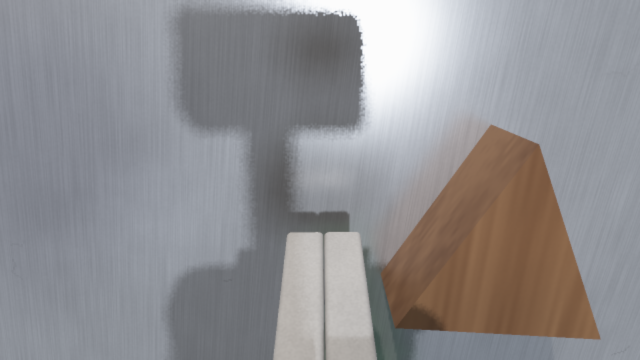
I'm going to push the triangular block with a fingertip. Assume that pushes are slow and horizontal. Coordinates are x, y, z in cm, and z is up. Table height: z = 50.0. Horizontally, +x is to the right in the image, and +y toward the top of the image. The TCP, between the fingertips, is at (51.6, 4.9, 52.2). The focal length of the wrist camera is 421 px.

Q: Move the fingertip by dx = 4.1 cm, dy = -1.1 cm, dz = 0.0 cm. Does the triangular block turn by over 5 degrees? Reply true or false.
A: true

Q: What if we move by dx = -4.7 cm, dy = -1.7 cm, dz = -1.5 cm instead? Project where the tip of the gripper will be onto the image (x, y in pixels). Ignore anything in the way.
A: (196, 273)
